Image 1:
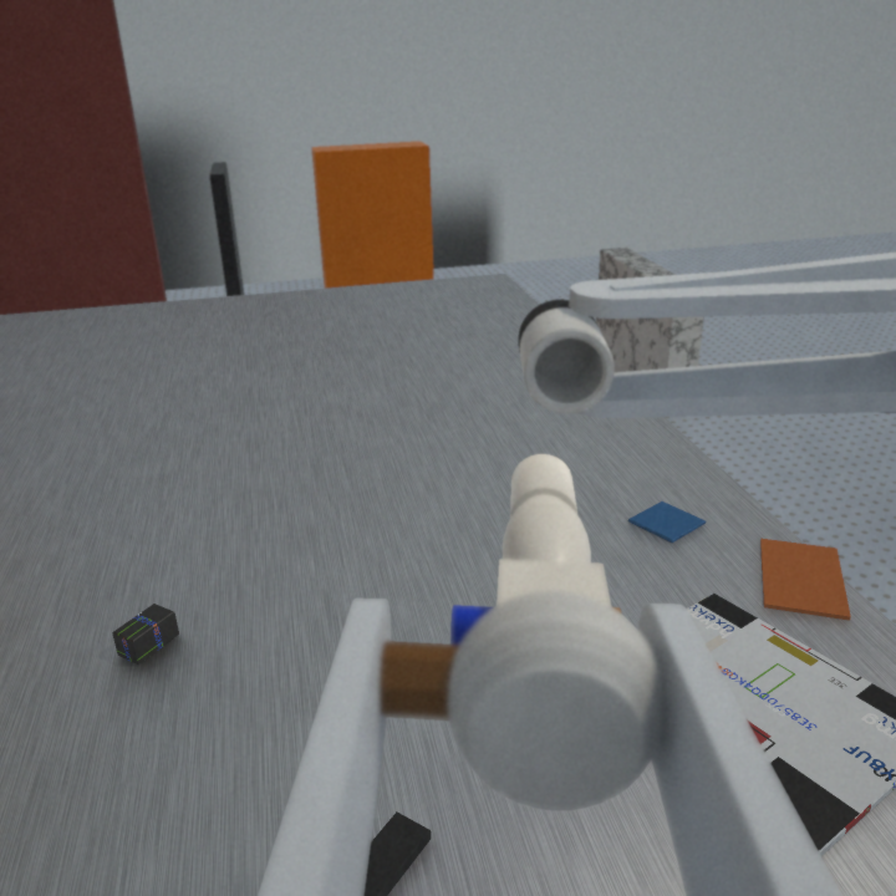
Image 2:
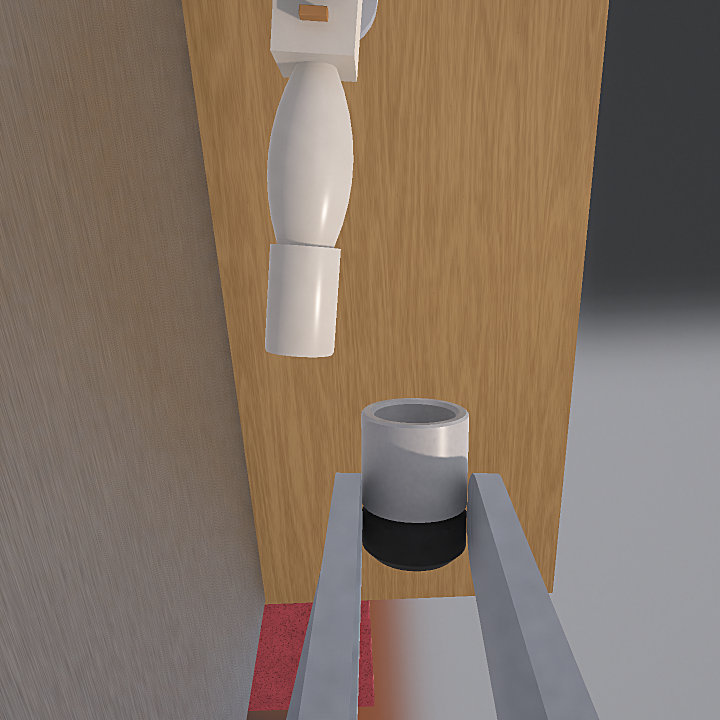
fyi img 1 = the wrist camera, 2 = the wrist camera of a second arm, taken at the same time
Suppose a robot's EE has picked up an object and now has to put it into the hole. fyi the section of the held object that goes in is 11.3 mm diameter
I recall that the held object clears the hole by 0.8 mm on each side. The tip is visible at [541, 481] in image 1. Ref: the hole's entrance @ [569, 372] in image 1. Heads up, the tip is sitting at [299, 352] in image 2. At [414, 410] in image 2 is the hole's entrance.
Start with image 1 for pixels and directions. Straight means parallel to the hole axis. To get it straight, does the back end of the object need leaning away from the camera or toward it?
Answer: Away from the camera
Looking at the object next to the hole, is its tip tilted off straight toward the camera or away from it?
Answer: Its tip is tilted off away from the camera.
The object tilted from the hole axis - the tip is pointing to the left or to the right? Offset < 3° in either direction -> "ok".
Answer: ok
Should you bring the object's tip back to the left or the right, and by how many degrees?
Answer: The left, 2°
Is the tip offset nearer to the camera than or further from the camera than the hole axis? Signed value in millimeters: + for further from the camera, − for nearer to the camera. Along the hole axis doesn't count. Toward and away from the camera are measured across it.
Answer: +16.8
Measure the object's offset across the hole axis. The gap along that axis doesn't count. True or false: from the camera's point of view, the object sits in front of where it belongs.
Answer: False
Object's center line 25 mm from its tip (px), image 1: [545, 539]
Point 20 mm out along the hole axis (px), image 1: [581, 411]
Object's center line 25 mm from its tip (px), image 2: [308, 196]
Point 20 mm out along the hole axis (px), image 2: [415, 283]
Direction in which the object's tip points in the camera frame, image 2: [-0.07, 0.99, 0.14]
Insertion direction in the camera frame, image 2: [0.01, 0.98, 0.19]
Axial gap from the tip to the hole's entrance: 8.5 mm
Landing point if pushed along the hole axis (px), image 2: [300, 402]
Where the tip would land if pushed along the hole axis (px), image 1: [538, 462]
